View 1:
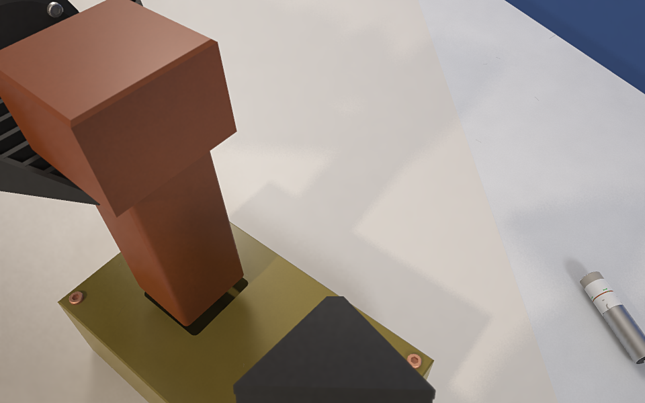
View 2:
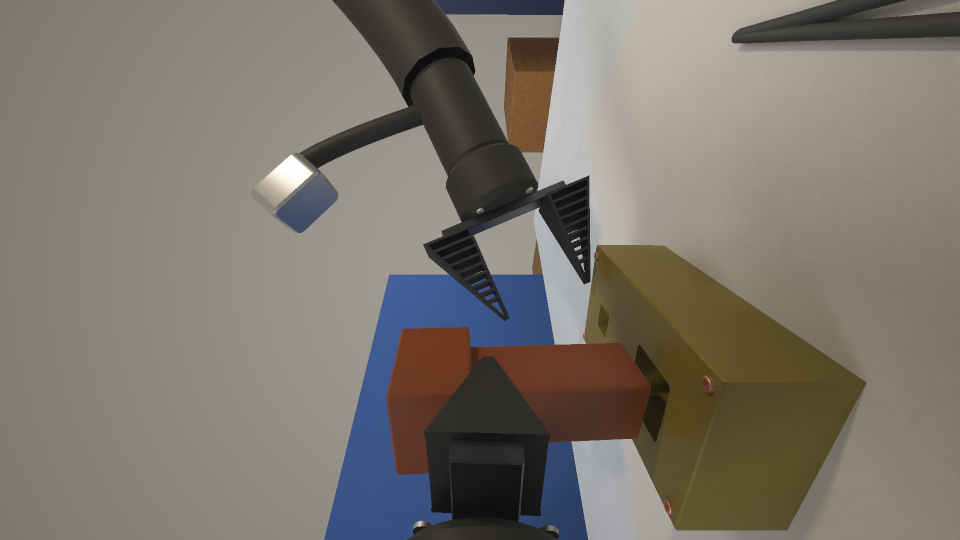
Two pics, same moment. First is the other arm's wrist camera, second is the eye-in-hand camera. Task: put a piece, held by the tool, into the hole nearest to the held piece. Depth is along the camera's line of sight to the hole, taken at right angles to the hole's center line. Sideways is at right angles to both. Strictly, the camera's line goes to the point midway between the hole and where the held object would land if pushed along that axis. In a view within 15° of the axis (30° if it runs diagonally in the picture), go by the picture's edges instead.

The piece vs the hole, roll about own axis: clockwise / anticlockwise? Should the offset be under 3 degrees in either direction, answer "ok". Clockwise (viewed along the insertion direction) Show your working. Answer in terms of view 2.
Across its leading end, its midline runs from (621, 413) to (634, 362)
Matched to the hole, that would run from (622, 414) to (634, 361)
So it's rolled about 2° clockwise
=> ok

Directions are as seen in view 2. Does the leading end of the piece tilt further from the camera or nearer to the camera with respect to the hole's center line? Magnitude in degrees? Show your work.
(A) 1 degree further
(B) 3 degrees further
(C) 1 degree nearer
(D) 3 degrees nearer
If it were straight, the piece would be seen about 68° from end-on
It's seen about 65° from end-on
Its tail end leans 68 - 65 = 3° nearer to the camera, so its leading end points further from the camera
=> B

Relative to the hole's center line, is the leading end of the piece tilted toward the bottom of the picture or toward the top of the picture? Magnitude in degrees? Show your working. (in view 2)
Leading end at (628, 388)
50 mm back along its center line: (517, 392)
If it were straight, that would be at (516, 388)
The difference has a component of 4.2 px toward the bottom of the picture
At about 2.38 px/mm, that's 4.2 / 2.38 = 1.8 mm
Its tail end leans asin(1.8 / 50) = 2° that way, so its leading end points toward the top of the picture
=> 2 degrees up
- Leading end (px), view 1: (191, 279)
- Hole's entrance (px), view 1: (196, 288)
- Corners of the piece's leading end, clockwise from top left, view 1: (137, 284), (195, 237), (245, 274), (186, 327)
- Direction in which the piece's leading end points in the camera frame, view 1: [0.05, 0.67, 0.74]
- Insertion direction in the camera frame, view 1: [-0.01, 0.65, 0.76]
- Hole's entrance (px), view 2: (646, 391)
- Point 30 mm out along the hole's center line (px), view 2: (579, 390)
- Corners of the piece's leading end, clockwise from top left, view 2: (620, 341), (652, 387), (636, 440), (609, 389)
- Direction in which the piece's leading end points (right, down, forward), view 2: [1.00, -0.01, 0.06]
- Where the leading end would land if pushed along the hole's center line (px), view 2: (646, 388)
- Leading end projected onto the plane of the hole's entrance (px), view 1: (195, 290)

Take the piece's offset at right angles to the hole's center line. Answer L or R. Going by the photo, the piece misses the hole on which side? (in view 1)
L

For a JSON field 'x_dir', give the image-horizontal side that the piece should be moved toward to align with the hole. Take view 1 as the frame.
right

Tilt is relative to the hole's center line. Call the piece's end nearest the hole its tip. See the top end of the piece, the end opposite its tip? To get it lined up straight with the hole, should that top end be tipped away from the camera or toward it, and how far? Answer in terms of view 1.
Toward the camera, 3 degrees.

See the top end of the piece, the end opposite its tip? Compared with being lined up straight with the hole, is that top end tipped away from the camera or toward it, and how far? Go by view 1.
Away from the camera, 3 degrees.

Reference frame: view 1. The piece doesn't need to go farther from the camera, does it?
Yes, it does.

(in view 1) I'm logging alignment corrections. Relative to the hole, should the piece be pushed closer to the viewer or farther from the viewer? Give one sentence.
It should be pushed farther from the viewer.
